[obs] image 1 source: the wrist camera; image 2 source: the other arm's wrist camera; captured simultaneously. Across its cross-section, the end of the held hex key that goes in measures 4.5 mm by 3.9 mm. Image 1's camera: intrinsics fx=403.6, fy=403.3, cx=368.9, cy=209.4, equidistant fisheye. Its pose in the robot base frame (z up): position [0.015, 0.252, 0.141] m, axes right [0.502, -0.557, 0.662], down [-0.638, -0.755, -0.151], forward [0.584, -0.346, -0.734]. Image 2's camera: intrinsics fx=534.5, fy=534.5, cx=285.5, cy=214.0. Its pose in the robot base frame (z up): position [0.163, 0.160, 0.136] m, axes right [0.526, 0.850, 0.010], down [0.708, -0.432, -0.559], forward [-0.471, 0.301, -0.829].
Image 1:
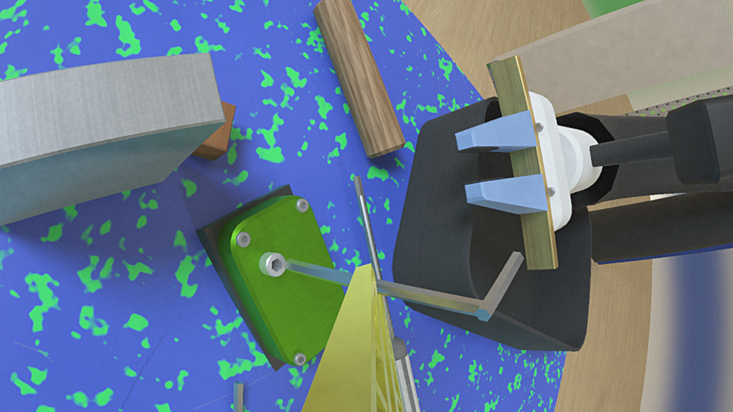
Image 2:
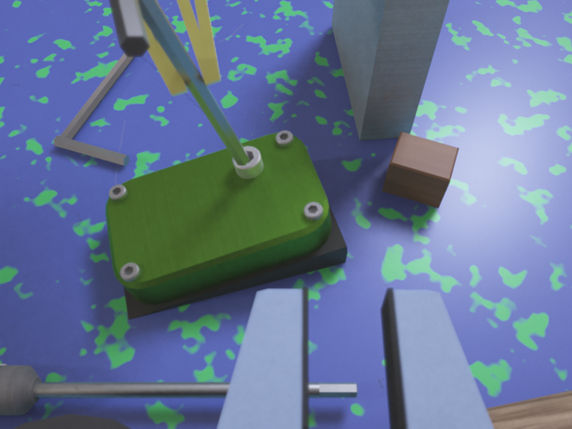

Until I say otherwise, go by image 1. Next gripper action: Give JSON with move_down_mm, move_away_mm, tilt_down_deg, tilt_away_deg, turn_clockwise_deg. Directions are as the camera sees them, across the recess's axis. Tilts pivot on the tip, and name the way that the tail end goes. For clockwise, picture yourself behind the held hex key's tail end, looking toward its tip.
{"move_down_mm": 0.9, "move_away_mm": -3.1, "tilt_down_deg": -3, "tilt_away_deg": -8, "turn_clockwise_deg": 0}
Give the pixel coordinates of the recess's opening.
(276, 265)
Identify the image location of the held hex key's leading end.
(288, 264)
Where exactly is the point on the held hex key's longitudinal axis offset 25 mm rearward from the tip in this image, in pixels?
(339, 277)
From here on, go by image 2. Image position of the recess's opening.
(246, 156)
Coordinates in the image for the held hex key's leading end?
(243, 160)
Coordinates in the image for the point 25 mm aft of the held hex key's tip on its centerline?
(212, 110)
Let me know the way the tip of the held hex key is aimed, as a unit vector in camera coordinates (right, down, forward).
[0.24, 0.41, 0.88]
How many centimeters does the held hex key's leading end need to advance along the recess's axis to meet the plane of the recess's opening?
0.25 cm
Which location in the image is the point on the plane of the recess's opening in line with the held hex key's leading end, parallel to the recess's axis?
(244, 165)
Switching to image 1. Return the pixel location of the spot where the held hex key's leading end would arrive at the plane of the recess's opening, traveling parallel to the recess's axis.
(284, 263)
